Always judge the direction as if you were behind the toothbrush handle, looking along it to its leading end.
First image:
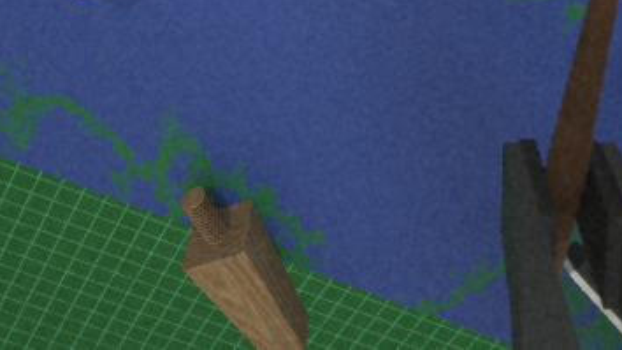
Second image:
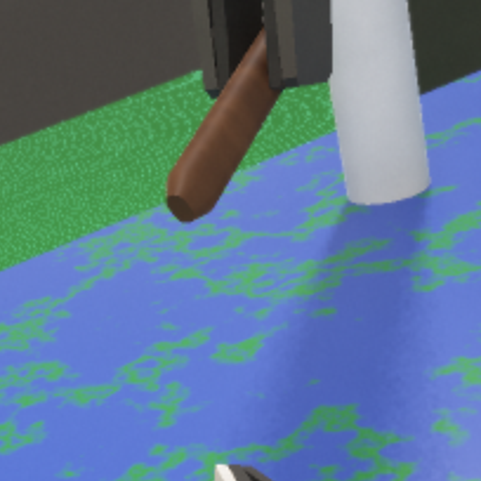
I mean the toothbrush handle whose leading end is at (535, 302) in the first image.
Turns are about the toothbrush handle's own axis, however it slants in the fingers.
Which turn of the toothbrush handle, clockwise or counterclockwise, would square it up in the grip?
Counterclockwise
